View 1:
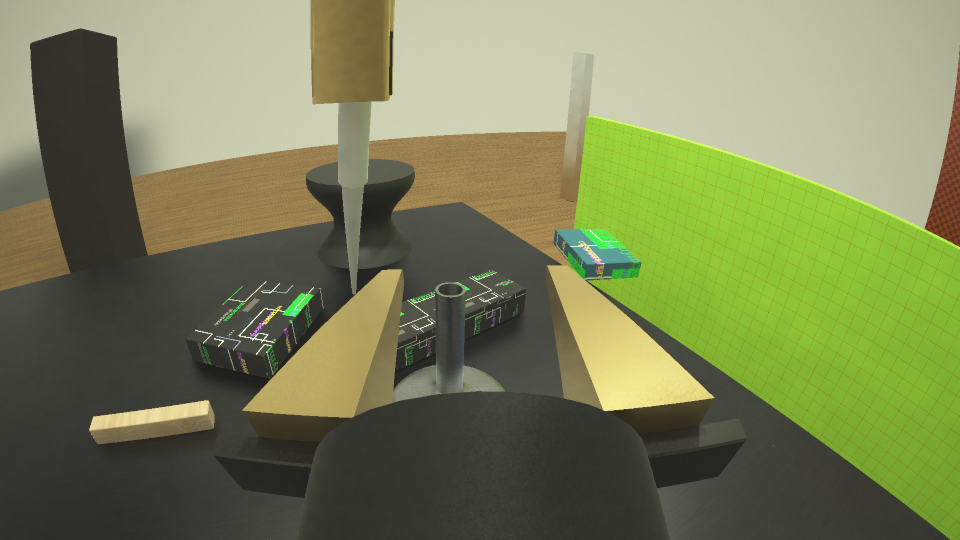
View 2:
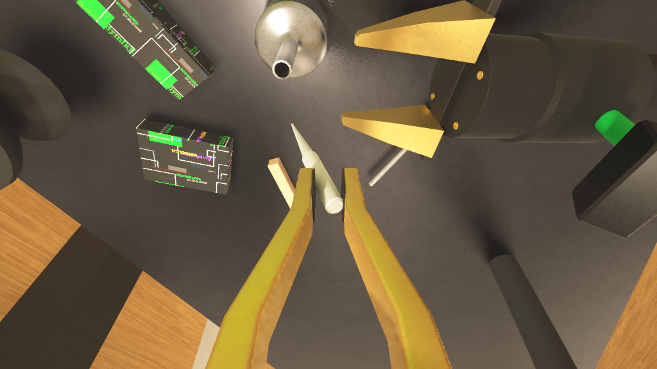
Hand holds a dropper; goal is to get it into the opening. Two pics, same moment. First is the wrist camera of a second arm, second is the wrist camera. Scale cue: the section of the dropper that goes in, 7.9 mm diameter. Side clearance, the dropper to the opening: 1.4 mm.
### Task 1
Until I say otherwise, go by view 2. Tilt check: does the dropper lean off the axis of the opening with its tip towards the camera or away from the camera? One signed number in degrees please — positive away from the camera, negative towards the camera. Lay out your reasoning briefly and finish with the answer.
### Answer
Tip at (292,124)
50 mm back along its center line: (307,153)
If it were straight, that would be at (285,162)
The difference has a component of 11.3 px towards the camera
At about 1.26 px/mm, that's 11.3 / 1.26 = 9.0 mm
Its rear end leans asin(9.0 / 50) = 10° that way, so its tip points away from the camera
Answer: 10
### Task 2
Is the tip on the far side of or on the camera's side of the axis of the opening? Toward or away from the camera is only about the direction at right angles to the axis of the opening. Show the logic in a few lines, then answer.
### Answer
View 2: tip at (292,124), opening at (281,70)
View 1: tip at (354,293), opening at (450,289)
Let g be the gap along the axis, d the offset away from view 2's camera, and s the offset to the right in view 2
s ≈ 16.2 mm
In view 2 it looks 34.4 mm out along the axis: 0.36 g + 0.93 d - 0.09 s = 34.4
In view 1 it looks -2.3 mm out along the axis: 0.87 g + 0.1 d - 0.48 s = -2.3
Solving: g = 1.9 mm, d = 37.8 mm
Answer: Far side
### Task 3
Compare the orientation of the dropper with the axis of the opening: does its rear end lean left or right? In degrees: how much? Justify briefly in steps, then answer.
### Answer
Tip at (292,124)
50 mm back along its center line: (307,153)
If it were straight, that would be at (285,162)
The difference has a component of 19.7 px right
At about 1.55 px/mm, that's 19.7 / 1.55 = 12.7 mm
Its rear end leans asin(12.7 / 50) = 15° that way, so its tip points left
Answer: Right, 15 degrees
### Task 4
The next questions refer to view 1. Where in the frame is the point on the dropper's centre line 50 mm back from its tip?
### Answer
(352,193)
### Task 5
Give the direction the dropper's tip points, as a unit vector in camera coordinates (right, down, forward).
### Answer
[-0.18, 0.72, 0.67]
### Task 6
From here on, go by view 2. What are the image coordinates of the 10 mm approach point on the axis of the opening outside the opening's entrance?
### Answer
(280,75)
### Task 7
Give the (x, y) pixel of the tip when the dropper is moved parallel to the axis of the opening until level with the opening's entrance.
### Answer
(292,123)
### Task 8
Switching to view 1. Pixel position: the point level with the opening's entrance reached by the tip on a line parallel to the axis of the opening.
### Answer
(354,296)
